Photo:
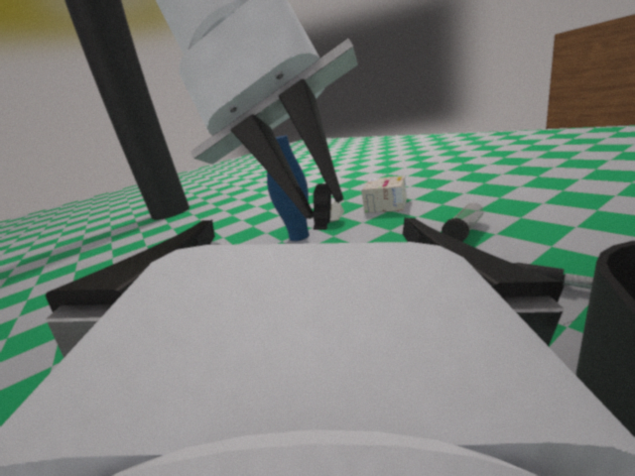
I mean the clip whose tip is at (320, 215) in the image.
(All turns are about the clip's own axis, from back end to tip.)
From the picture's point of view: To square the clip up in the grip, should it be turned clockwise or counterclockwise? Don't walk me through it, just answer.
Counterclockwise
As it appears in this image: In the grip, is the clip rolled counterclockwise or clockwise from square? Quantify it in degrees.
31° clockwise
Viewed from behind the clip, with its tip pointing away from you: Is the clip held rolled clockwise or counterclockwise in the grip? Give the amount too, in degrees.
31° counterclockwise
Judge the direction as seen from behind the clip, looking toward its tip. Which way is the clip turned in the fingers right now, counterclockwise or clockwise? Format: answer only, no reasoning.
Counterclockwise
